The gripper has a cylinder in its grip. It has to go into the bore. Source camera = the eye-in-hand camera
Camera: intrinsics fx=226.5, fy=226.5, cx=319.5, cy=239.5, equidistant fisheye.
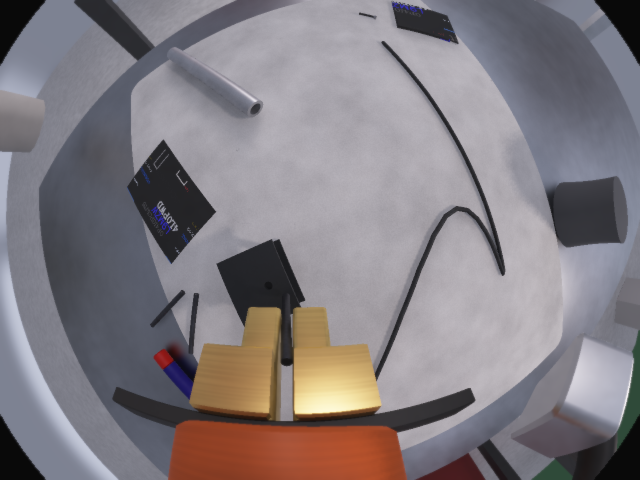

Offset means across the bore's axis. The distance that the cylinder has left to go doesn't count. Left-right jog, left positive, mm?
10.2 mm
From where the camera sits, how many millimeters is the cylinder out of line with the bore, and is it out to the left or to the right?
10.2 mm, to the right
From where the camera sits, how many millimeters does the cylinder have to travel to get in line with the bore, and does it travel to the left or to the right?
10.2 mm, to the left
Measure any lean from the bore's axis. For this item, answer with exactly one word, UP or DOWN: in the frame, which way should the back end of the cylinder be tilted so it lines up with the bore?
UP
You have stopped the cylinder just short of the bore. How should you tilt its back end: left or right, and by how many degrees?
Left, 9.5°
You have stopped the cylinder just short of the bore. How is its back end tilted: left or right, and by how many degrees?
Right, 9.5°
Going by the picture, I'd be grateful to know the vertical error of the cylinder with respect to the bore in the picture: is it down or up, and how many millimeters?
Down, 4.6 mm
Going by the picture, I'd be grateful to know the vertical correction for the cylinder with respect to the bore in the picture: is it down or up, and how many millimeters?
Up, 4.6 mm
